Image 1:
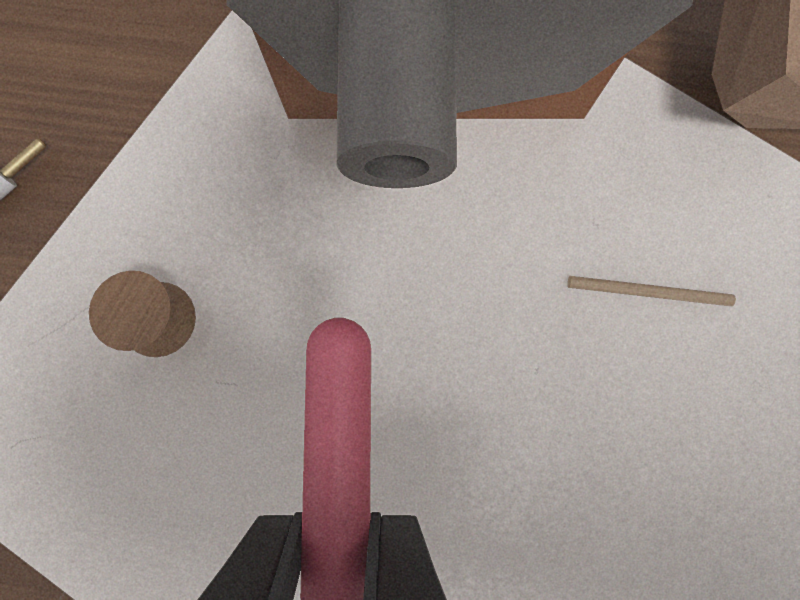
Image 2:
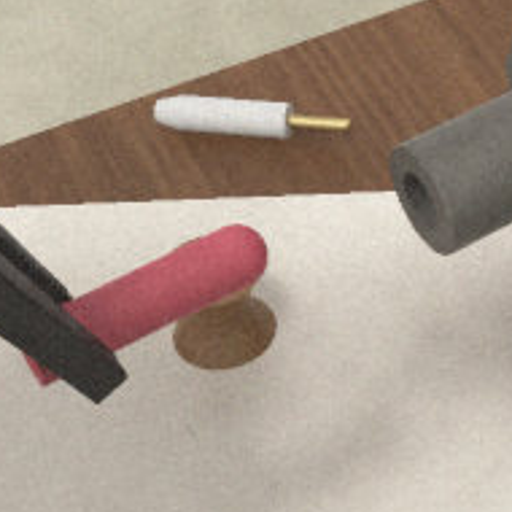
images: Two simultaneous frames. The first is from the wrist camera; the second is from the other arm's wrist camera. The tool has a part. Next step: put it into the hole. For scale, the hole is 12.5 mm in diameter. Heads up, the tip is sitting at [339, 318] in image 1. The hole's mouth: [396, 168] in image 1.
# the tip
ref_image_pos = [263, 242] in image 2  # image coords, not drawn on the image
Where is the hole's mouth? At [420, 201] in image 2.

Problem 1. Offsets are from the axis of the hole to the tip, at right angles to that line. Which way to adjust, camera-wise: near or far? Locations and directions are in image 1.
Near.
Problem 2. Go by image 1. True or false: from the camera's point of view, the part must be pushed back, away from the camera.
False
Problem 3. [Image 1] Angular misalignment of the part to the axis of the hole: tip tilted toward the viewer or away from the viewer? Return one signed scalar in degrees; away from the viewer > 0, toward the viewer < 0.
0
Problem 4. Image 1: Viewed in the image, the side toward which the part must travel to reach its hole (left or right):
Right
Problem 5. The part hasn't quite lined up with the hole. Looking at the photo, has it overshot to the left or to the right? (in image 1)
It has overshot to the left.
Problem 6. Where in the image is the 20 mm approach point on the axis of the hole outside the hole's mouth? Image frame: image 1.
[396, 270]
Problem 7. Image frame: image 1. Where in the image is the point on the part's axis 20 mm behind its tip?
[337, 427]
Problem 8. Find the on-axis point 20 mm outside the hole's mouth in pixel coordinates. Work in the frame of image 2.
[330, 246]
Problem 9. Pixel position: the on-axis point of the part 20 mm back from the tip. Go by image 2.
[170, 288]
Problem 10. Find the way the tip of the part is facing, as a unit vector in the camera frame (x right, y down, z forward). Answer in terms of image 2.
[0.84, -0.44, 0.32]
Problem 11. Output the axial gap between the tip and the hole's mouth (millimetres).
29
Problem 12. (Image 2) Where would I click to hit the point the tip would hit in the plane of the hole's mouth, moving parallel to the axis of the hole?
[392, 180]
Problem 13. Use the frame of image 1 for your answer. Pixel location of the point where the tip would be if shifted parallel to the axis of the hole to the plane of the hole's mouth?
[341, 172]
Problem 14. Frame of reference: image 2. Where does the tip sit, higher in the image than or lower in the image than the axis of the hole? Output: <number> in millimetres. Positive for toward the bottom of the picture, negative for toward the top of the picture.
-6
